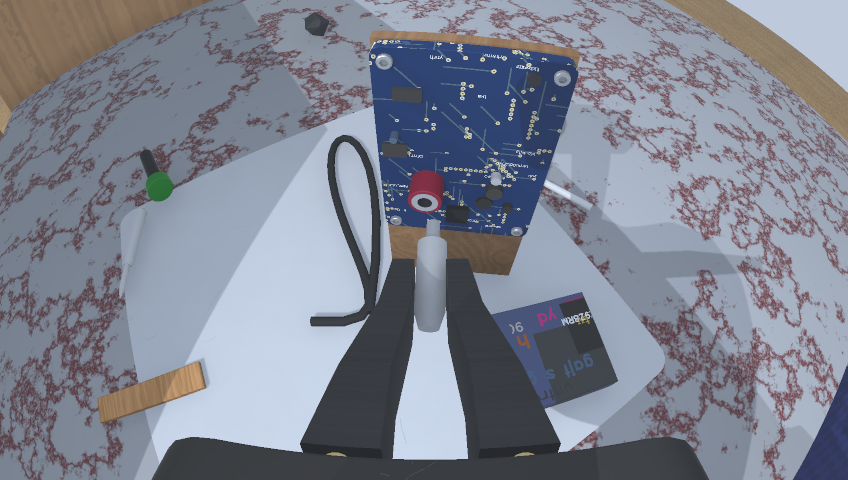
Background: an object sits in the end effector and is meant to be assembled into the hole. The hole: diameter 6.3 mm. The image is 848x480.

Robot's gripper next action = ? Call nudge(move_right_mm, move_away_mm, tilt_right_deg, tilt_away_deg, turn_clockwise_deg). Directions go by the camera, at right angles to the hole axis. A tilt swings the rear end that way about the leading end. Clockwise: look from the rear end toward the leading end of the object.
nudge(-4.7, -3.2, -4, -2, 0)
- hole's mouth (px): (424, 202)
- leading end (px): (433, 221)
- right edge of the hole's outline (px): (432, 203)
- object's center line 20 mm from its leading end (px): (431, 263)
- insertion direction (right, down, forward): [0.10, -0.81, 0.58]
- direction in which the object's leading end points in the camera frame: [0.04, -0.84, 0.54]
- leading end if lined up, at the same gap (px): (422, 215)
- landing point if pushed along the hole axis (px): (435, 208)
